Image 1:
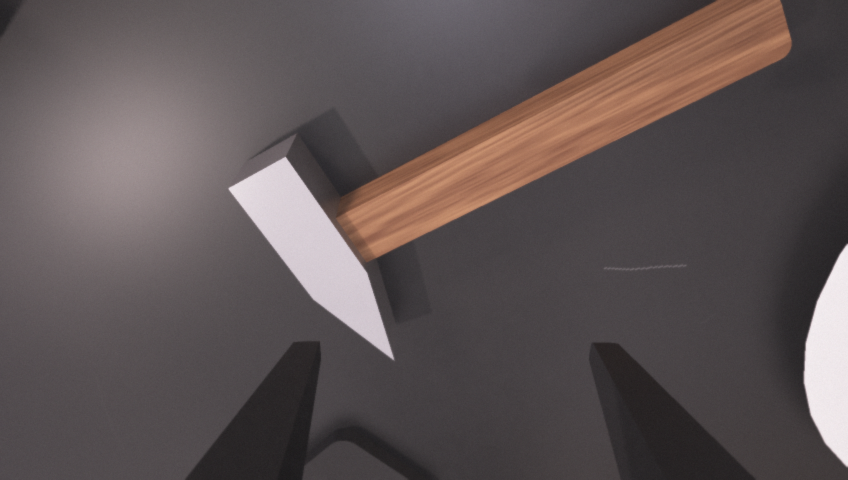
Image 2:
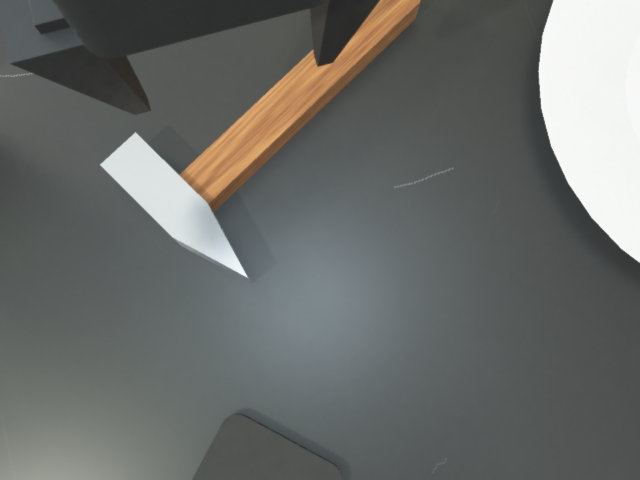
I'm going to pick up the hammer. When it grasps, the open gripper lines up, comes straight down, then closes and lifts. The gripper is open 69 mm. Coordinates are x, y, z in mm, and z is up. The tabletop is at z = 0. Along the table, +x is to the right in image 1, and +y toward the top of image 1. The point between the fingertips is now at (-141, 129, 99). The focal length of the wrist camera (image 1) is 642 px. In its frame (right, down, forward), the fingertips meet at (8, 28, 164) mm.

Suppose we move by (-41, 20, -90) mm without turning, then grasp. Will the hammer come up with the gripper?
No

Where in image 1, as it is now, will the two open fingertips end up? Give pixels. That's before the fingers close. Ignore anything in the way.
(238, 149) and (427, 150)

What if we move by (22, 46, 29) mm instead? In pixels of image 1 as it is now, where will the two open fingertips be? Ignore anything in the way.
(399, 248) and (776, 250)

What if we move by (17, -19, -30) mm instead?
(394, 335) and (615, 336)

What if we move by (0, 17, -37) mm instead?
(333, 223) and (567, 224)

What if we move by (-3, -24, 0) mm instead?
(316, 420) and (567, 420)
